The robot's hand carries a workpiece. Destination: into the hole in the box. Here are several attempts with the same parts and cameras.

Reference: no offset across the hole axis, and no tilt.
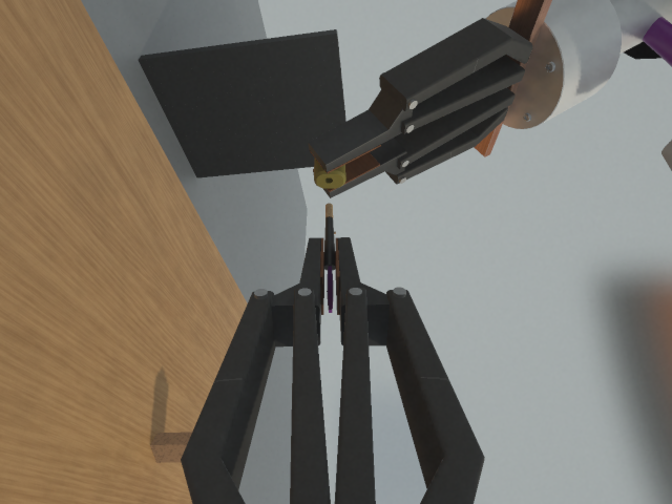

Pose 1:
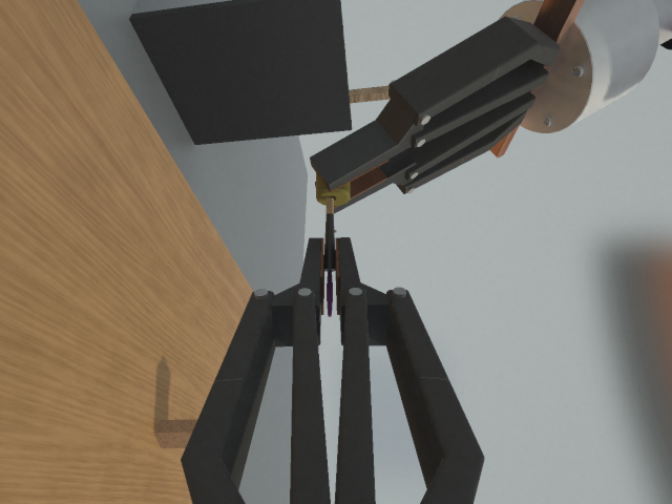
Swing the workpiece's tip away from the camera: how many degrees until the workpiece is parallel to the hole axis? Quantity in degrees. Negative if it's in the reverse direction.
8
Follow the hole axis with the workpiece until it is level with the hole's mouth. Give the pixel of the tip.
(329,198)

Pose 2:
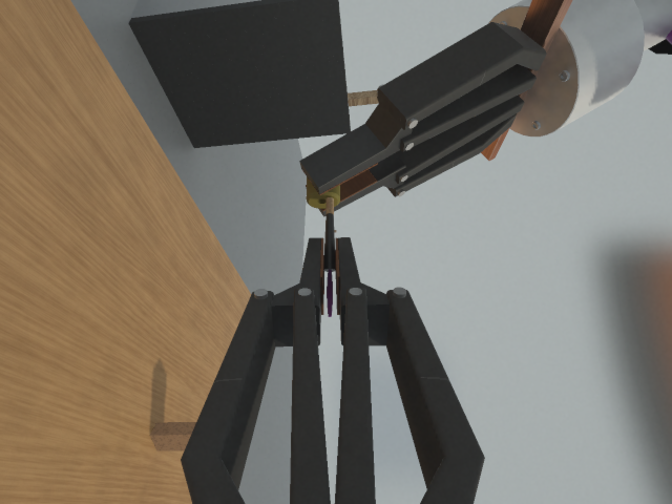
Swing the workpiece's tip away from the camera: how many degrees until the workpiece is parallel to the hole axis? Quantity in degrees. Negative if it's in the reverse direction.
10
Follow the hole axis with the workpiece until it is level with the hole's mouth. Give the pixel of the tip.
(329,198)

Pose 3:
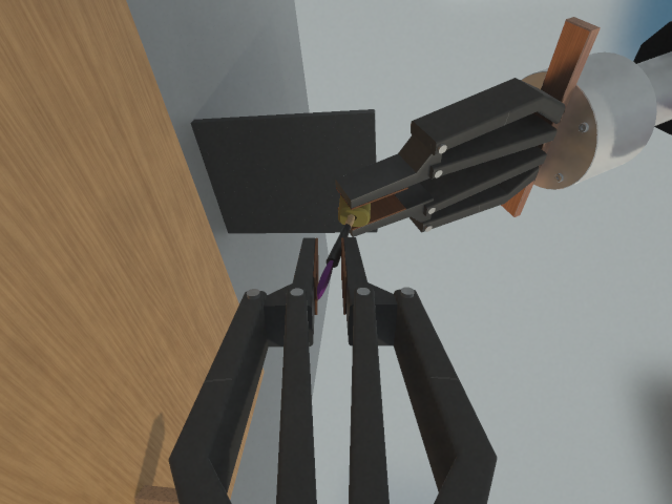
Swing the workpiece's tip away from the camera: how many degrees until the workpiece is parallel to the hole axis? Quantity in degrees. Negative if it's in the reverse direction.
-6
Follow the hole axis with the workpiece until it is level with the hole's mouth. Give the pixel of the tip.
(351,216)

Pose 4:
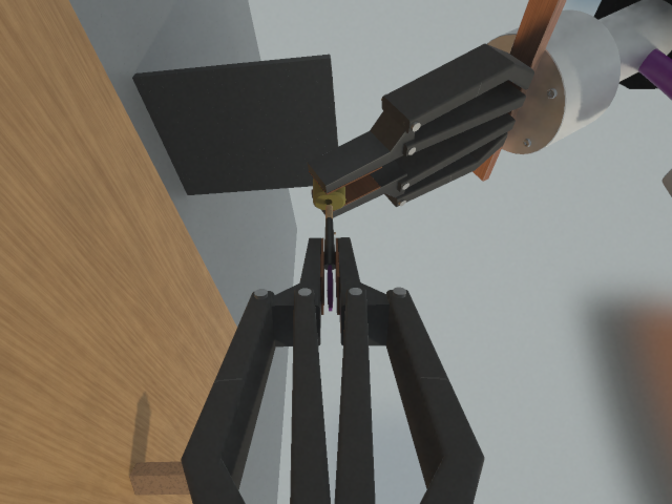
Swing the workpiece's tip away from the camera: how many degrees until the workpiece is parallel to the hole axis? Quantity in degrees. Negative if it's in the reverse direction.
0
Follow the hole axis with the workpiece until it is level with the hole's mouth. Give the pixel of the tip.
(329,203)

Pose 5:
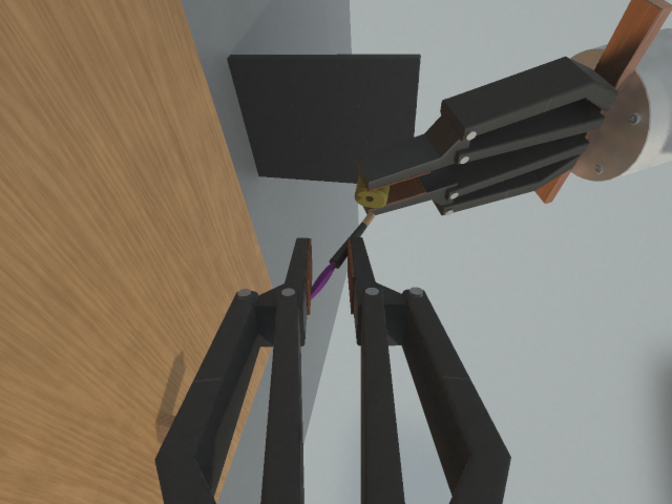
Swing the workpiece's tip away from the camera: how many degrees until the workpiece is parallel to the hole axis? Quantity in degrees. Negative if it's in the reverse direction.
-3
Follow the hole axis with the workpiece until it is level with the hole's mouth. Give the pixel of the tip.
(374,203)

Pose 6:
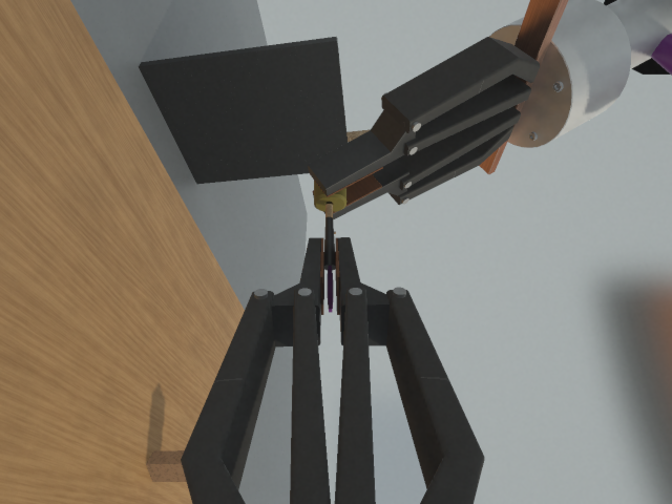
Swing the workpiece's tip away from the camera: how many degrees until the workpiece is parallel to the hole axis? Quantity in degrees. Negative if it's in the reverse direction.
0
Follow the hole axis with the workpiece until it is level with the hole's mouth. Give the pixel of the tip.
(329,203)

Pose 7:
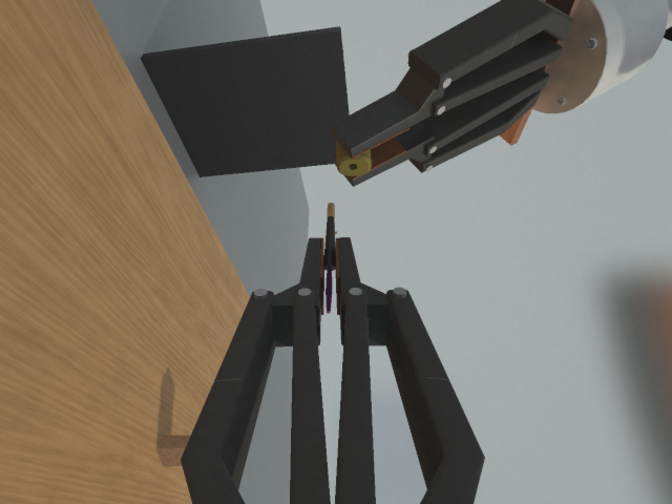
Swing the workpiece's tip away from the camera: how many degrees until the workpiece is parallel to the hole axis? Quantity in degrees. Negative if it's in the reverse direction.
1
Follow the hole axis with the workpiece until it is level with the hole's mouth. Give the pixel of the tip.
(330,186)
